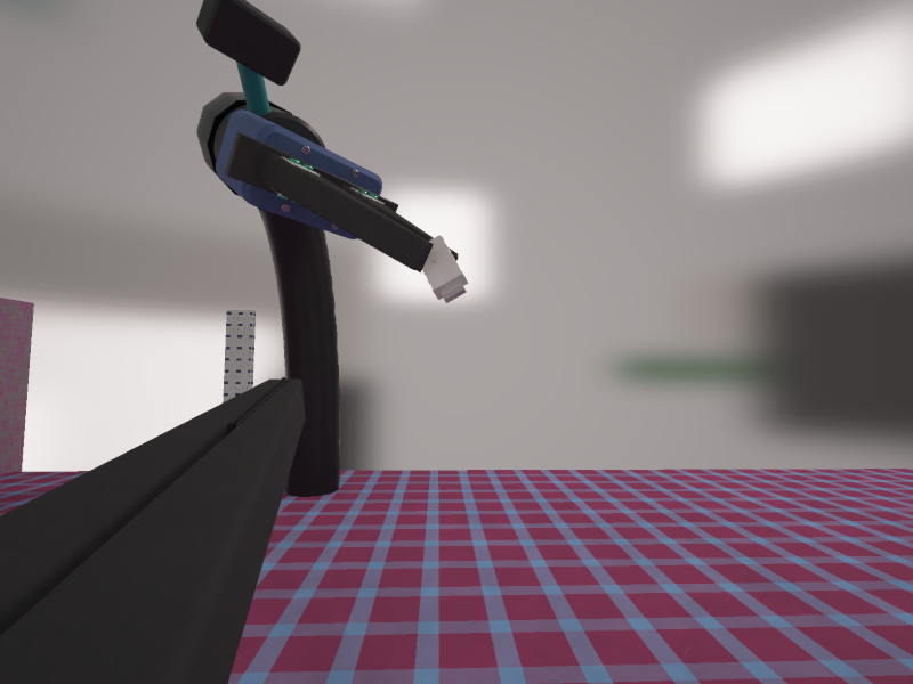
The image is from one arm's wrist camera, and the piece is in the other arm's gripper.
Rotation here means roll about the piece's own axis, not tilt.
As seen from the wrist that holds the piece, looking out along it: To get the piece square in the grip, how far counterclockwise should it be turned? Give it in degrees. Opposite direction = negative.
-28
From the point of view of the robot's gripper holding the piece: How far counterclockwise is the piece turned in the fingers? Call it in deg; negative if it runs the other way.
+28
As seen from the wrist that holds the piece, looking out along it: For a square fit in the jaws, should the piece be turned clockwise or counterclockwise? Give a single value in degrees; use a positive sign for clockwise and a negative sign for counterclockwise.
+28
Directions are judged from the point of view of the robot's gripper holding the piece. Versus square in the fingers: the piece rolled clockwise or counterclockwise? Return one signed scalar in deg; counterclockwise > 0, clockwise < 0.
+28
